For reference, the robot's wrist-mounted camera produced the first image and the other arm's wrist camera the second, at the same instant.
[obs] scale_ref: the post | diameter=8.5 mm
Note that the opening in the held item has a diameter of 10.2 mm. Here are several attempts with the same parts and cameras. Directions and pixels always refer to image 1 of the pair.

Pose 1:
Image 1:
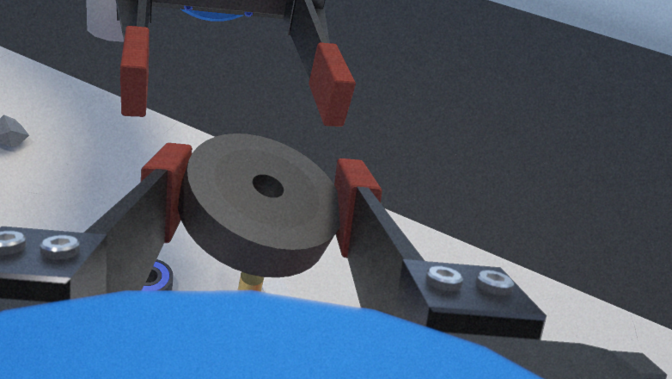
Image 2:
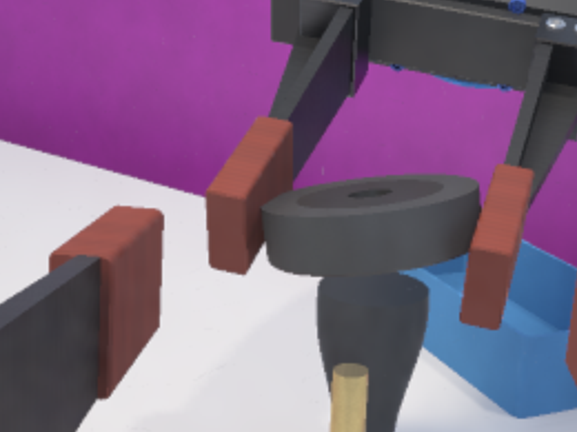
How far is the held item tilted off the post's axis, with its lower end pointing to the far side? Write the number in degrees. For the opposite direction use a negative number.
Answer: 1.9
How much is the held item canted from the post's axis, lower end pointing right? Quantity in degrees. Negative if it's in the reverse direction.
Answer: -10.7
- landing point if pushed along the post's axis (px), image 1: (241, 280)

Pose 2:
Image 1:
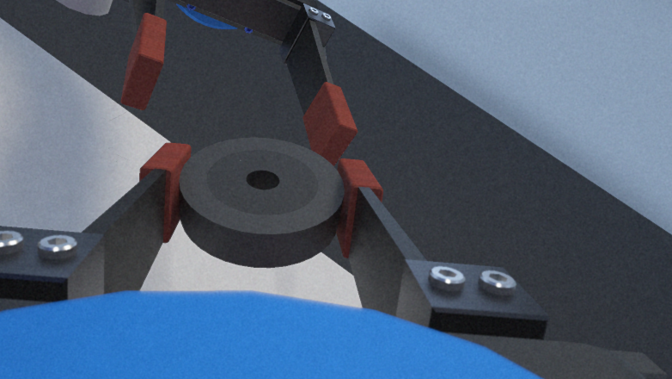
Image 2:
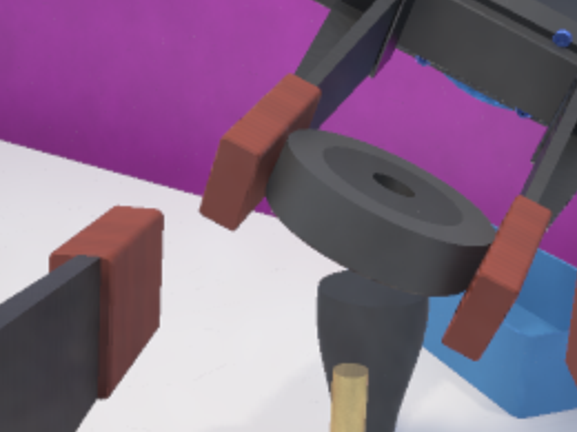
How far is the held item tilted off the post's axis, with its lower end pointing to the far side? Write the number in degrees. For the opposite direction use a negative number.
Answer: 7.9
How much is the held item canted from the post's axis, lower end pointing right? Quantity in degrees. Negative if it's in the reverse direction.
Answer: 20.4
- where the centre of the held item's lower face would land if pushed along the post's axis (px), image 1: (215, 285)
